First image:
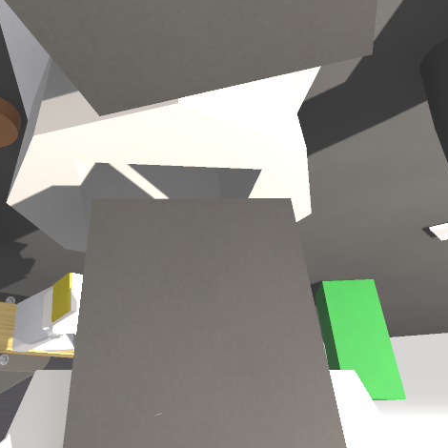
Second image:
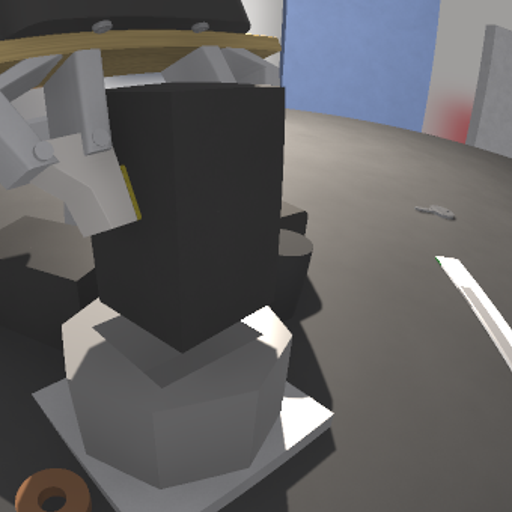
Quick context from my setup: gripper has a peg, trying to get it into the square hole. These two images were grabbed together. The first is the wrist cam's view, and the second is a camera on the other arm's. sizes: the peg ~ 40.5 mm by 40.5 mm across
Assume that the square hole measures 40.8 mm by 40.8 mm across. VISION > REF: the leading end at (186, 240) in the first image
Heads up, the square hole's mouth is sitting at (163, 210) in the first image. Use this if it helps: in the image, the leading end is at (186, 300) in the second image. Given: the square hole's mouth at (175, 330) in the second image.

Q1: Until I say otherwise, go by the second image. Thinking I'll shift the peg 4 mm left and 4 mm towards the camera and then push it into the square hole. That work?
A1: Not yet. Roll the peg 4.3 degrees clockwise, as seen from its tail end. Then make that move, and push it straight in.
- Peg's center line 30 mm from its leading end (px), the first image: (192, 382)
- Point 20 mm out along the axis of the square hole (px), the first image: (163, 288)
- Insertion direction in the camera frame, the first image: [0.00, -0.79, 0.61]
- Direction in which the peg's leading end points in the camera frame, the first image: [0.00, -0.79, 0.61]
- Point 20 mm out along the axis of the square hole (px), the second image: (173, 275)
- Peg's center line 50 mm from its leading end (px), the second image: (180, 146)
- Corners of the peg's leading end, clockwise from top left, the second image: (99, 301), (189, 262), (274, 301), (182, 353)
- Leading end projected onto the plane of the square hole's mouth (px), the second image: (187, 322)
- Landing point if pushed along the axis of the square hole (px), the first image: (185, 208)
